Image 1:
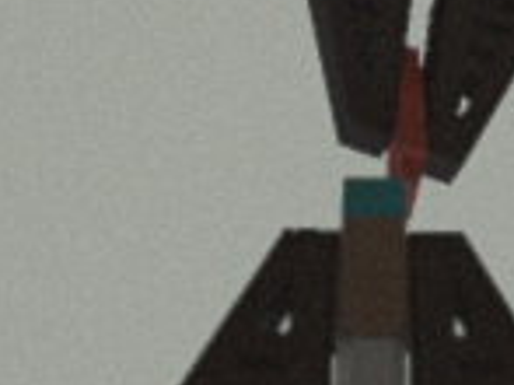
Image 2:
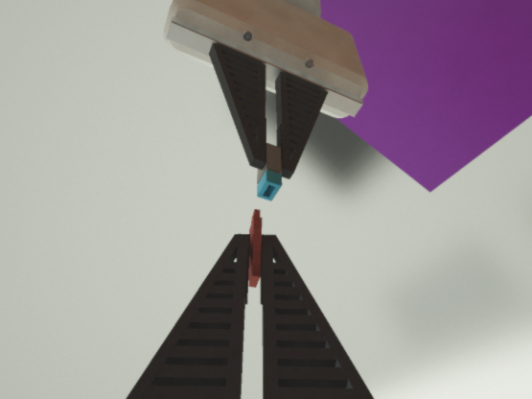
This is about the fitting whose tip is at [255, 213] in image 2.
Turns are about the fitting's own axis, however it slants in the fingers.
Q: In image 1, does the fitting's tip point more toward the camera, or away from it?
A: Toward
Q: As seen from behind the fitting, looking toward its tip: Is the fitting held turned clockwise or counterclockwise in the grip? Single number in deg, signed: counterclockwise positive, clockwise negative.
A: -11
